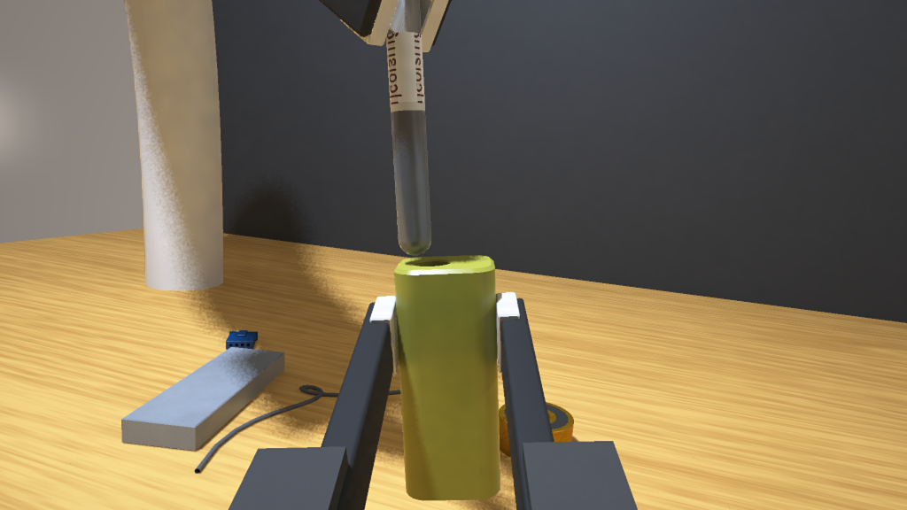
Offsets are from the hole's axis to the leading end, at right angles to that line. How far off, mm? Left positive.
5.3 mm

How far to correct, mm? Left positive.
-5.3 mm
